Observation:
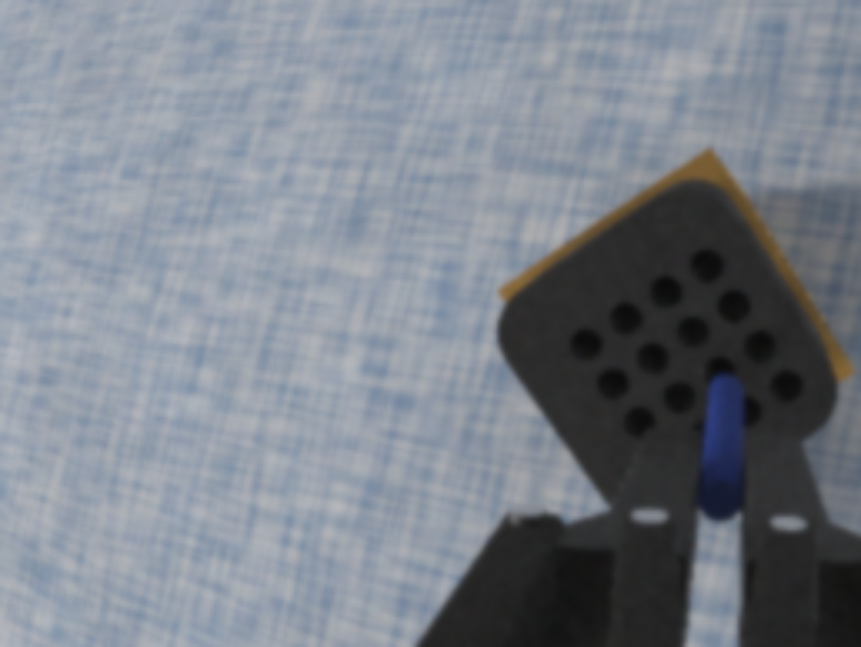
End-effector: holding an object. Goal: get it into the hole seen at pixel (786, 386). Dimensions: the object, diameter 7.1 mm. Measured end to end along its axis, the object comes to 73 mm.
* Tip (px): (726,390)
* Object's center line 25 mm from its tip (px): (724,420)
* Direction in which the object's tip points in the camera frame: [0.07, -0.30, 0.95]
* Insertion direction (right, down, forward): [0.07, -0.30, 0.95]

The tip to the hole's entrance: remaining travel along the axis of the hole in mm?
Unclear when looking along the axis: probably 0 to 20 mm. A side view would help.
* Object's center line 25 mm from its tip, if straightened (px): (724,420)
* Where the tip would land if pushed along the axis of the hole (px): (726,386)
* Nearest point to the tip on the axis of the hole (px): (787,390)
